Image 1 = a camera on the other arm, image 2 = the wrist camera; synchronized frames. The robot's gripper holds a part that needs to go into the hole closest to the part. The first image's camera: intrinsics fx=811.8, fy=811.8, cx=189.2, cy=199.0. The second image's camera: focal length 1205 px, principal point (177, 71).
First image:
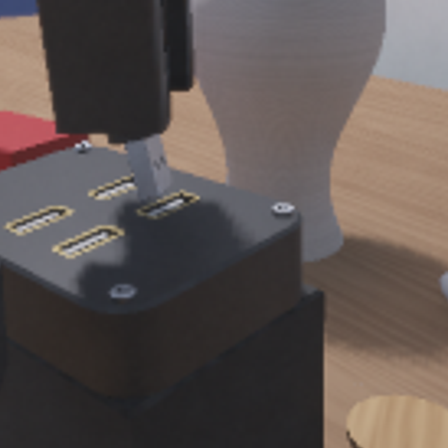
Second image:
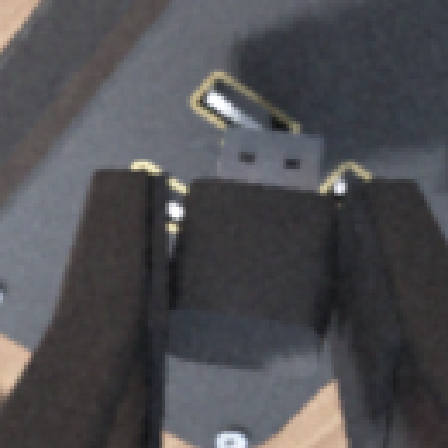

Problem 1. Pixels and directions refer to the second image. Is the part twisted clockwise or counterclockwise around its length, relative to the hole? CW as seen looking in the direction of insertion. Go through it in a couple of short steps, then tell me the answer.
Across its tip, its midline runs from (225, 137) to (322, 149)
Matched to the hole, that would run from (235, 117) to (310, 169)
So it's rolled about 35° counterclockwise
Answer: Counterclockwise

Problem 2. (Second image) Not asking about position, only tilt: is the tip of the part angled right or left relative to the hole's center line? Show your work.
Tip at (273, 143)
30 mm back along its center line: (242, 332)
If it were straight, that would be at (295, 287)
The difference has a component of 58.3 px left
At about 9.8 px/mm, that's 58.3 / 9.8 = 5.9 mm
Its back end leans asin(5.9 / 30) = 11° that way, so its tip points right
Answer: Right

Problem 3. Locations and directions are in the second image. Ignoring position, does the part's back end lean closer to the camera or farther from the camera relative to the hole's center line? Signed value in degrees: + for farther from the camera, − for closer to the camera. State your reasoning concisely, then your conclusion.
If it were straight, the part would be seen about 29° from end-on
It's seen about 41° from end-on
Its back end leans 41 - 29 = 12° farther from the camera, so its tip points closer to the camera
Answer: 12

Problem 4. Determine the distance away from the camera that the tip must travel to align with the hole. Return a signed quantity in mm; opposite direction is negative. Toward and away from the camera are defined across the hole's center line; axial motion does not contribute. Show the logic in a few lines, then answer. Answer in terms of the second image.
The second image: tip at (273, 143), hole at (244, 115)
The first image: tip at (156, 192), hole at (168, 205)
Let g be the gap along the axis, d the offset away from the second image's camera, and s the offset to the right in the second image
s ≈ 3.1 mm
In the second image it looks 3.8 mm out along the axis: 0.46 g + 0.89 d - 0.02 s = 3.8
In the first image it looks 2.8 mm out along the axis: 0.92 g + 0.01 d - 0.4 s = 2.8
Solving: g = 4.4 mm, d = 2.1 mm
Answer: -2.1
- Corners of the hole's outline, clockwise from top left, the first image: (138, 211), (181, 193), (197, 198), (154, 217)
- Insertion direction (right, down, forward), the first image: [0.06, 0.92, 0.39]
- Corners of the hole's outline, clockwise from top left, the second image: (218, 75), (294, 128), (270, 154), (194, 102)
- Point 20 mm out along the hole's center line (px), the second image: (254, 199)
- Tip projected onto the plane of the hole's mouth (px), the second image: (270, 127)
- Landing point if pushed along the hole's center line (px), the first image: (158, 211)
